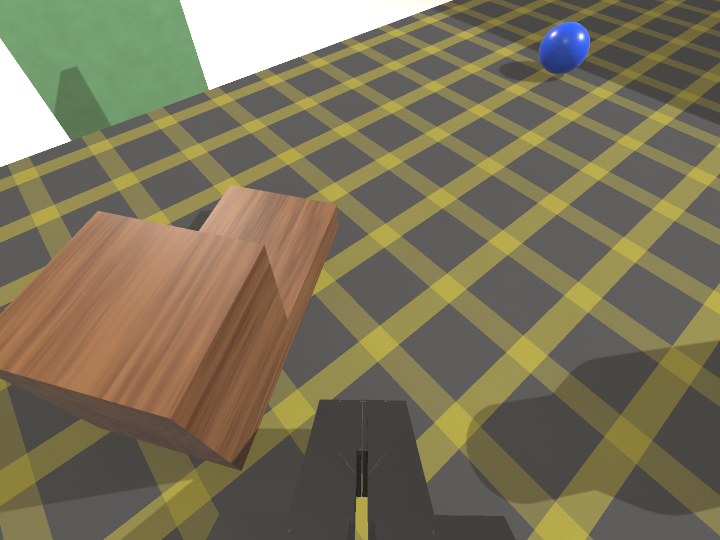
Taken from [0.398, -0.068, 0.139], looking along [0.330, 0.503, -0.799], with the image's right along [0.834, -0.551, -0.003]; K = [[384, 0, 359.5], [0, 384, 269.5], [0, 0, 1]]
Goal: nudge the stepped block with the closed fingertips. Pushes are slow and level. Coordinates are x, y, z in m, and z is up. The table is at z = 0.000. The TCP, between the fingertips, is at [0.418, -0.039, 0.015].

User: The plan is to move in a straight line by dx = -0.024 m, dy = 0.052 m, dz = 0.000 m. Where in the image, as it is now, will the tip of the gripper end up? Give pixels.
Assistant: [227, 332]

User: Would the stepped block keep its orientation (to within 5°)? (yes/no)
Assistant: yes

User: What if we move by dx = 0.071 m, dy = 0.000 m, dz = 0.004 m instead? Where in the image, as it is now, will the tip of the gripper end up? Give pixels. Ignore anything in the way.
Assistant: [524, 303]

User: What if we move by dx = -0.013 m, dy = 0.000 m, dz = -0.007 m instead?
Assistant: [329, 447]

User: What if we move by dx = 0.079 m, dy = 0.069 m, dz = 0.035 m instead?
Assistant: [430, 129]
